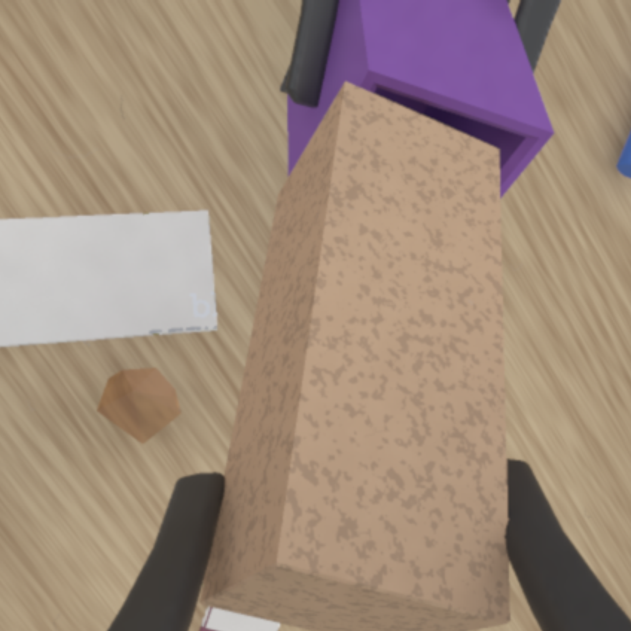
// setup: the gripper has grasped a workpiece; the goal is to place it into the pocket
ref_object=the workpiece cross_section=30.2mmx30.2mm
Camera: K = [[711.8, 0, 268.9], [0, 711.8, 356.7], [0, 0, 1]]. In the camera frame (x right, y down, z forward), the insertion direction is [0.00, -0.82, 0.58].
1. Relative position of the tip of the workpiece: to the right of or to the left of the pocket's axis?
left

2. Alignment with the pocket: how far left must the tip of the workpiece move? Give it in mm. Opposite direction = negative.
-5.7

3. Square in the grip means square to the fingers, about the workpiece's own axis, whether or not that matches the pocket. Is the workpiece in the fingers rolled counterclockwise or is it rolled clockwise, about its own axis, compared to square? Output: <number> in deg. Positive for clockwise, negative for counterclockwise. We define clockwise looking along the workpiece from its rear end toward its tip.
+28

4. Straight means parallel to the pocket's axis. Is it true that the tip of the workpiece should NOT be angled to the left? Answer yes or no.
no

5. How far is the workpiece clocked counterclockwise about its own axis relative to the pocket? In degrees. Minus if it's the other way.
-2

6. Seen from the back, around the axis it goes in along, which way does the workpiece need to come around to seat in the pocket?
Counterclockwise

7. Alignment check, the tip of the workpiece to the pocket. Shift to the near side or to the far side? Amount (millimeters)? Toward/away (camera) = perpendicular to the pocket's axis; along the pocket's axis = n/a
10.9 mm to the far side

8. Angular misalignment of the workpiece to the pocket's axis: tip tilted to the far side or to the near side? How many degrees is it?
2° to the near side

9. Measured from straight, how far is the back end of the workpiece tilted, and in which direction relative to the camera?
2°, away from the camera

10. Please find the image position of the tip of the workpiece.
(381,172)

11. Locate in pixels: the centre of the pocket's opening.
(412,181)

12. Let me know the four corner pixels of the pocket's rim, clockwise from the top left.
(377,92), (527,142), (440,251), (309,216)

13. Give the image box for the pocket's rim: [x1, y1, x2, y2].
[309, 92, 527, 251]

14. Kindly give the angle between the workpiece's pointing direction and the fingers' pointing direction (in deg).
37

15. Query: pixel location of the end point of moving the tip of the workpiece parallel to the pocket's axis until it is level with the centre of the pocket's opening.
(377,144)
